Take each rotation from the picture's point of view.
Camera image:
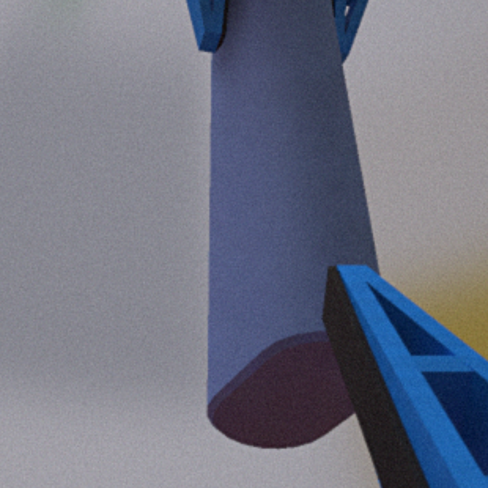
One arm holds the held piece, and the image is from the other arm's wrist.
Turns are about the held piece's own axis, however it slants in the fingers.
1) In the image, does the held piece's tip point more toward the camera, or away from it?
Toward
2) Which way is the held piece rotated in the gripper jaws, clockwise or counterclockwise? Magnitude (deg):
Clockwise, 17°
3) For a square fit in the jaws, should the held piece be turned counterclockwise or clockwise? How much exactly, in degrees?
Counterclockwise, 17°
